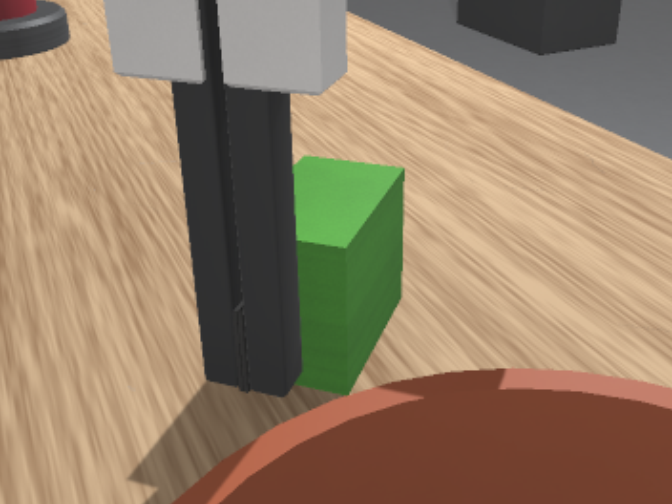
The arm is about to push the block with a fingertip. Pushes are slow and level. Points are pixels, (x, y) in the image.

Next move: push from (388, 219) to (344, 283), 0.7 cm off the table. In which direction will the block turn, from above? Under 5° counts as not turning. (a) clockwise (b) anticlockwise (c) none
c
